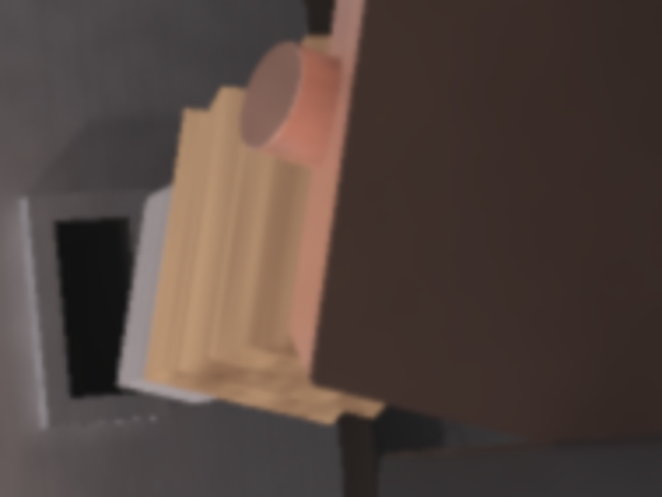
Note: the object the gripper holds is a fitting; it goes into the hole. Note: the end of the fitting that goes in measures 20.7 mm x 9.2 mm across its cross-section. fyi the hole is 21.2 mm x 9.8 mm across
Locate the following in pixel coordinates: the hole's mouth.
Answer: (99, 307)
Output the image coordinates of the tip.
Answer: (167, 302)
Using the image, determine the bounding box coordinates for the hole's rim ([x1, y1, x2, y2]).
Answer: [53, 216, 144, 399]
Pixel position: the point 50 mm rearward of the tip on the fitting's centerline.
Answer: (502, 181)
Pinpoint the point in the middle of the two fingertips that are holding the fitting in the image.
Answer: (419, 201)
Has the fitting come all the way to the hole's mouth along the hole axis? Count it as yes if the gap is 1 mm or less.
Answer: no
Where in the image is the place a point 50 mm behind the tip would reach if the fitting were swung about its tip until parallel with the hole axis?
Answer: (469, 208)
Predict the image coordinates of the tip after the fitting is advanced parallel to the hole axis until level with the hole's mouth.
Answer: (103, 322)
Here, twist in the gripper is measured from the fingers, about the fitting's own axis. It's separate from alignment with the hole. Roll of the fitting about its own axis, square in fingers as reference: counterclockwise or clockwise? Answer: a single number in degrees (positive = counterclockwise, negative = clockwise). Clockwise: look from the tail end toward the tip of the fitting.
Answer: -6
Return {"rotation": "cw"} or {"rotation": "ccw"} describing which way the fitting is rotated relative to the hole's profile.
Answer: {"rotation": "cw"}
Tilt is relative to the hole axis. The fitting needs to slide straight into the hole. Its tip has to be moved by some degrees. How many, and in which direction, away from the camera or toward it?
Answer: 4 degrees, away from the camera.
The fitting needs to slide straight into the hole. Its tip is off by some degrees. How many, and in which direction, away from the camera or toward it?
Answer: 4 degrees, toward the camera.
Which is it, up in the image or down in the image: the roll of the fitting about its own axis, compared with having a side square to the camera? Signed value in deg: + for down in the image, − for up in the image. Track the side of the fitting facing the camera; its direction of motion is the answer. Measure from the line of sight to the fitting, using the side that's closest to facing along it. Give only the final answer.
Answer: -30
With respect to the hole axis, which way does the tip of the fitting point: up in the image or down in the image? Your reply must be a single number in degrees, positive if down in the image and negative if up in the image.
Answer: +1
